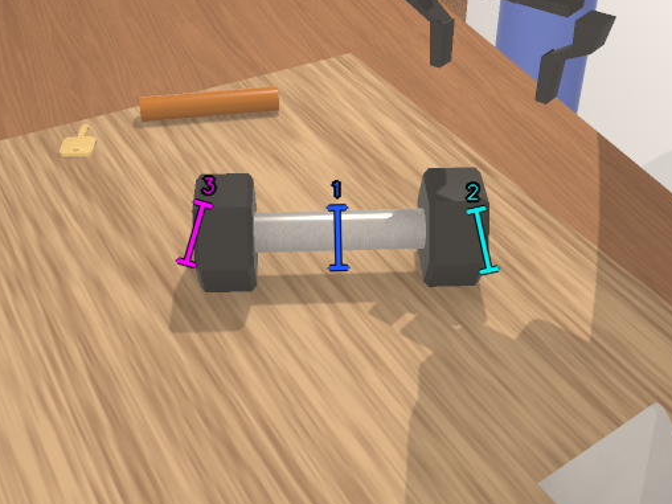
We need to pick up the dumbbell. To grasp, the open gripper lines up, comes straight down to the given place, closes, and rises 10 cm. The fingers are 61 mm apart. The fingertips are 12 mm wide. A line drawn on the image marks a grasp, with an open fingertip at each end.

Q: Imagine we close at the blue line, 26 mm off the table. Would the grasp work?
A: Yes.
